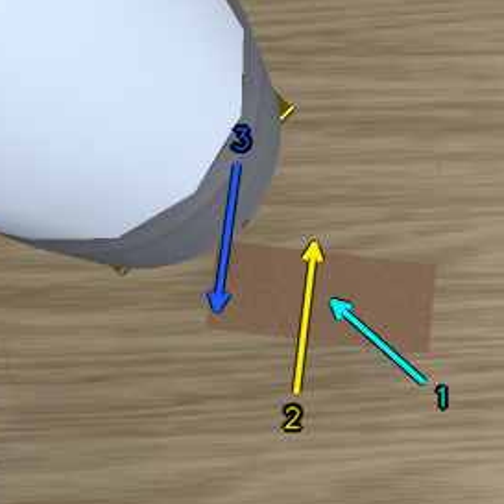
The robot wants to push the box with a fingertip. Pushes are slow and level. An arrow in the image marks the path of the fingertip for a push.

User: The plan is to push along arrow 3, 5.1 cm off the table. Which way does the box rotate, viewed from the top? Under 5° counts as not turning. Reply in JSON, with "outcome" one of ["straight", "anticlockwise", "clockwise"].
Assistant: {"outcome": "anticlockwise"}
